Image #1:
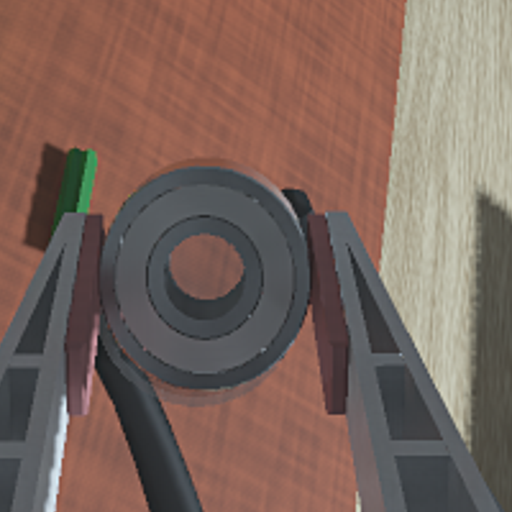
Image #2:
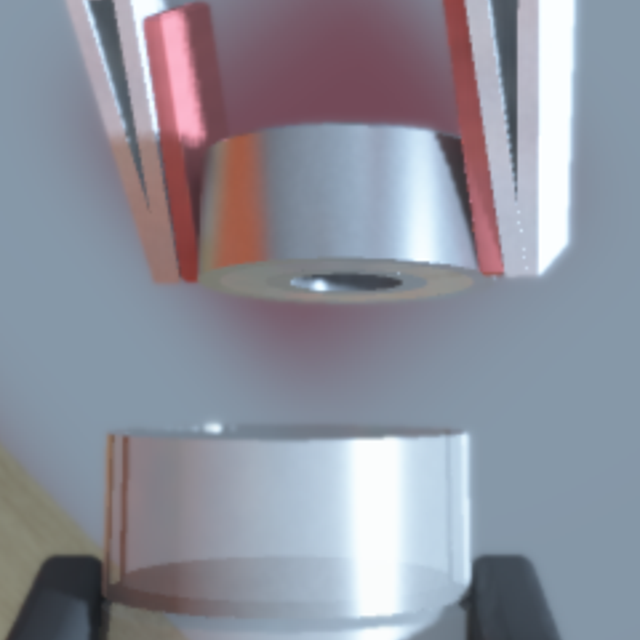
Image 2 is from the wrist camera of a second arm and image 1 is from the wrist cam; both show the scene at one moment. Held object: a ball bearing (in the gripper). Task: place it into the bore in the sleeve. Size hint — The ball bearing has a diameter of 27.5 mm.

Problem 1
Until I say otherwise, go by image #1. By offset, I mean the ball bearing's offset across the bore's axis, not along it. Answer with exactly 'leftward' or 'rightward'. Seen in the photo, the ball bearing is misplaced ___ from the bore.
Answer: rightward
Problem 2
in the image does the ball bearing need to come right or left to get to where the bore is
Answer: left
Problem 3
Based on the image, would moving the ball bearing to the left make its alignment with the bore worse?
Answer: No
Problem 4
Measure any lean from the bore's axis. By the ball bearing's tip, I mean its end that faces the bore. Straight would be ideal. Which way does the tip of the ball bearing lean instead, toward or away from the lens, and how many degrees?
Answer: Away from the lens, 6°
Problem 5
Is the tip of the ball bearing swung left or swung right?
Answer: It's swung right.
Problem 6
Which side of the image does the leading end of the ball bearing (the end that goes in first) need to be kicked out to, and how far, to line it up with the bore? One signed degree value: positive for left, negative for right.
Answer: 2°
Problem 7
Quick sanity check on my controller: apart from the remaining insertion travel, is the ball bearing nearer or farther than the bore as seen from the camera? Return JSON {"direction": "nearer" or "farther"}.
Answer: {"direction": "nearer"}
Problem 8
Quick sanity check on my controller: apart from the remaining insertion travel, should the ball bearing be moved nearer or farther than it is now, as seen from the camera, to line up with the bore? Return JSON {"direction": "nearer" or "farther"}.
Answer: {"direction": "farther"}
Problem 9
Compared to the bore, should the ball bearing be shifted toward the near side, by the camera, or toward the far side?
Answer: Toward the far side, 9.5 mm.
